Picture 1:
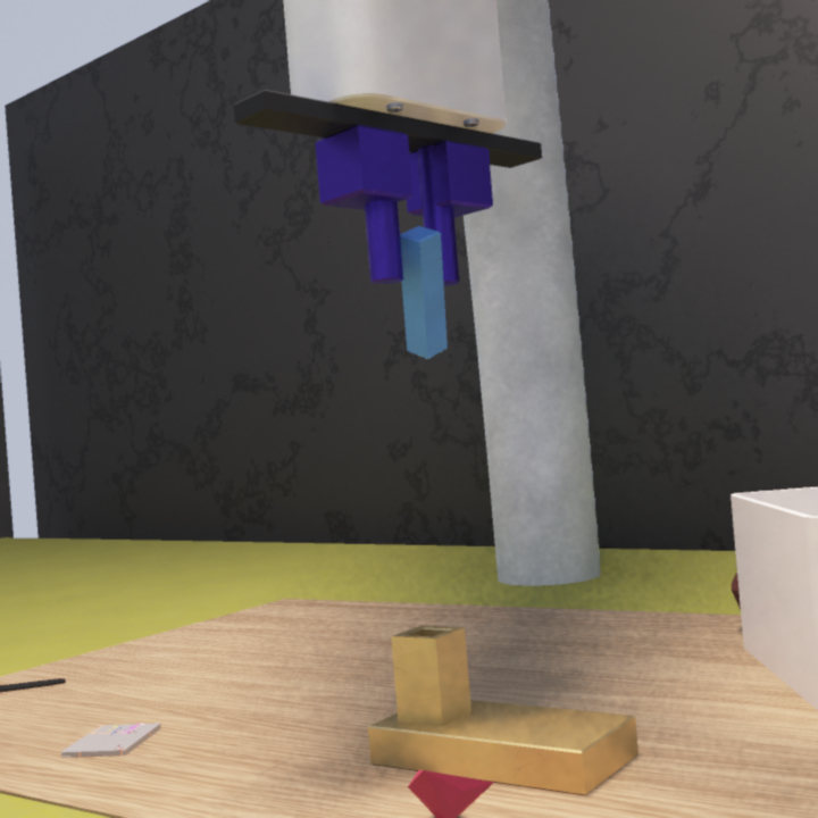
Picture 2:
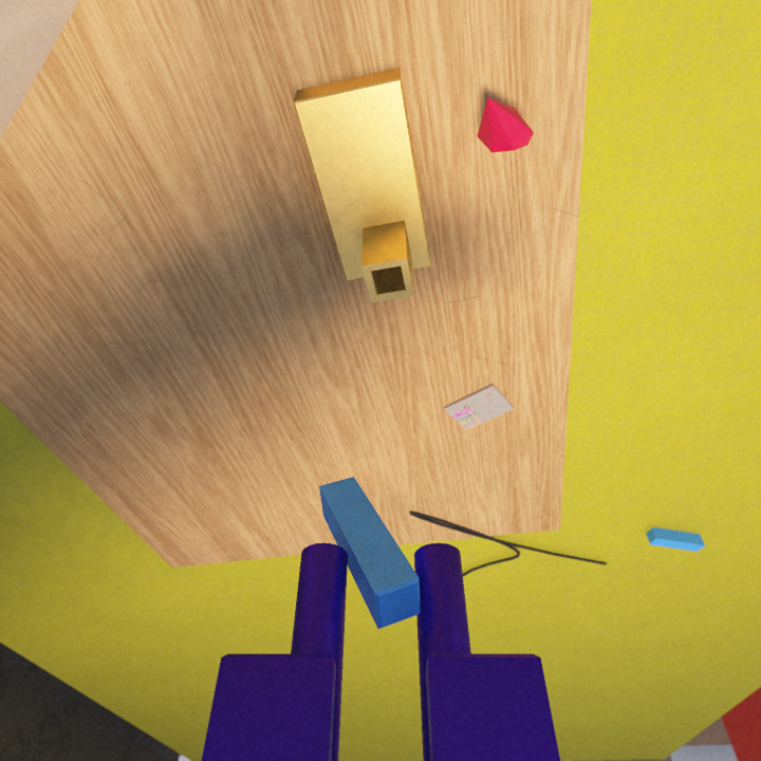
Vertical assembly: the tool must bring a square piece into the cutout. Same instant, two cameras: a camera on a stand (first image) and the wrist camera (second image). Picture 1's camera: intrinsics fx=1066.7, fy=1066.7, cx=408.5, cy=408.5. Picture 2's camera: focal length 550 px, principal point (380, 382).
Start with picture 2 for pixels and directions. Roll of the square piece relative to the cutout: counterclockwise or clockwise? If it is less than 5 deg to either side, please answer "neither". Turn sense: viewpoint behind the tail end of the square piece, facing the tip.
Clockwise

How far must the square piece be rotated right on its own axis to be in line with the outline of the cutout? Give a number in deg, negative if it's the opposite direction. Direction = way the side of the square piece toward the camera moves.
-11

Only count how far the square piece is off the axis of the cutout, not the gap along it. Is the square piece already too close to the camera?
No

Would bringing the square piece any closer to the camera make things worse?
No

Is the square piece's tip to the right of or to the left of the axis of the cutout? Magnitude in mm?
14 mm left

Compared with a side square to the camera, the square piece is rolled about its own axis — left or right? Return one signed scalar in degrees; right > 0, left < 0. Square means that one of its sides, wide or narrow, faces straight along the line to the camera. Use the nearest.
+18

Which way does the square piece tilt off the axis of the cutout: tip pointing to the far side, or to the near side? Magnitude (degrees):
24 deg to the far side

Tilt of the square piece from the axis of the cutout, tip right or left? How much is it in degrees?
20 deg left

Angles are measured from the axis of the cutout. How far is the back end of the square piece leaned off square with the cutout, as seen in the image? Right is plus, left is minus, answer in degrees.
20°
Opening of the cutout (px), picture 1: (428, 631)
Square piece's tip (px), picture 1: (427, 350)
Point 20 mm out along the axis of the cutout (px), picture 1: (423, 570)
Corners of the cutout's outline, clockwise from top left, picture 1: (404, 634), (423, 627), (451, 629), (432, 636)
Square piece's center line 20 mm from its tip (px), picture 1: (423, 296)
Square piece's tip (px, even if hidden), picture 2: (337, 495)
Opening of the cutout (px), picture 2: (388, 281)
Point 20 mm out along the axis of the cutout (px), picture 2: (388, 314)
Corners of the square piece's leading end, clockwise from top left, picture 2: (321, 486), (351, 477), (354, 503), (324, 512)
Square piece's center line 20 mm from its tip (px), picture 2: (362, 539)
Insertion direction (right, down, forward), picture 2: [0.00, -0.71, 0.70]
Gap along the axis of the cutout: 91 mm
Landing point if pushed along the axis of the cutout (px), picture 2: (350, 290)
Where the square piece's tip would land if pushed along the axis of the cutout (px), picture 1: (449, 622)

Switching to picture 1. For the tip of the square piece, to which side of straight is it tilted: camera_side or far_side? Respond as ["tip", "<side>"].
["tip", "far_side"]

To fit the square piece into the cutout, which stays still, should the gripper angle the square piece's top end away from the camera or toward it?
Angle the top end 31 degrees away from the camera.
